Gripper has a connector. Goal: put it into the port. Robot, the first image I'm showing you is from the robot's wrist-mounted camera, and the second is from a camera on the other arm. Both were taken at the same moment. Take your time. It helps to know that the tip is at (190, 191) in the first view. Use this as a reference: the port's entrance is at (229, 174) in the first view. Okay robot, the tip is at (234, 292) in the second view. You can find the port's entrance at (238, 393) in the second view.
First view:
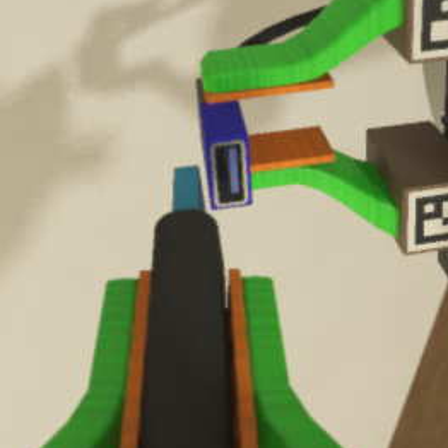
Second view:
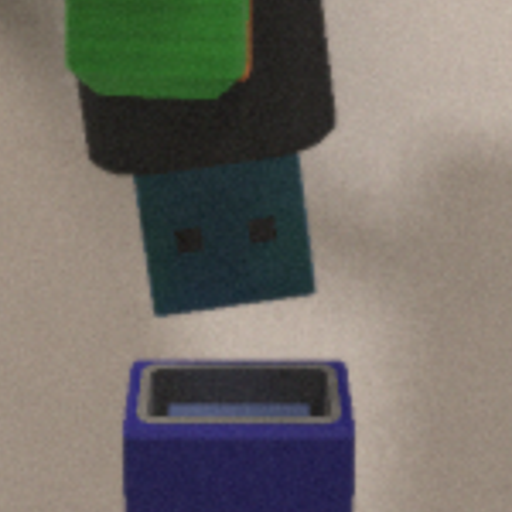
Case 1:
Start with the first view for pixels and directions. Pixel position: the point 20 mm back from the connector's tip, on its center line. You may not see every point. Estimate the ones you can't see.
(189, 293)
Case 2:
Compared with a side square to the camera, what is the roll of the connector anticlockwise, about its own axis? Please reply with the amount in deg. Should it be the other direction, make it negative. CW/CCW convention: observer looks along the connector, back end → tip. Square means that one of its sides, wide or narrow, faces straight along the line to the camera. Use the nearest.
+8
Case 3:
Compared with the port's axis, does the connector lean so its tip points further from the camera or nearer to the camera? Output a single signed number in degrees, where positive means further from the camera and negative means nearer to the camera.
-7
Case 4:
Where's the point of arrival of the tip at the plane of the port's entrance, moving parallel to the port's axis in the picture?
(189, 180)
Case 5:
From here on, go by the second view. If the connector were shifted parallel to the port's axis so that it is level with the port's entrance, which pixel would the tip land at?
(234, 326)
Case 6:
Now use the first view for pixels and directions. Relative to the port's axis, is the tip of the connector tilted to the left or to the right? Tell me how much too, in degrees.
5° right
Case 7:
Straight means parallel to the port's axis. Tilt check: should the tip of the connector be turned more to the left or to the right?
left
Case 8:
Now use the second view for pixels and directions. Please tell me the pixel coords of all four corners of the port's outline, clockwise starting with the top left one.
(151, 369), (326, 369), (331, 417), (145, 417)
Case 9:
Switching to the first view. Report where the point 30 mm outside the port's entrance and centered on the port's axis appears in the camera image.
(257, 311)
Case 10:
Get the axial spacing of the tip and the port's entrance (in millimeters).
2.9
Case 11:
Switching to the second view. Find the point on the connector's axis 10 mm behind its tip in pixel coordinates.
(217, 166)
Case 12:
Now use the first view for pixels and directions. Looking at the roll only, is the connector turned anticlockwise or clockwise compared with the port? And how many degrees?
3° anticlockwise
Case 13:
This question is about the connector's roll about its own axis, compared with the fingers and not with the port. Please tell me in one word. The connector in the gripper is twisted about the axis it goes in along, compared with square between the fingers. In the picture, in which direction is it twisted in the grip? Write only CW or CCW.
CCW
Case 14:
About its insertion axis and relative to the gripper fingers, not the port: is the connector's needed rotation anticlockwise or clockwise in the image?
clockwise
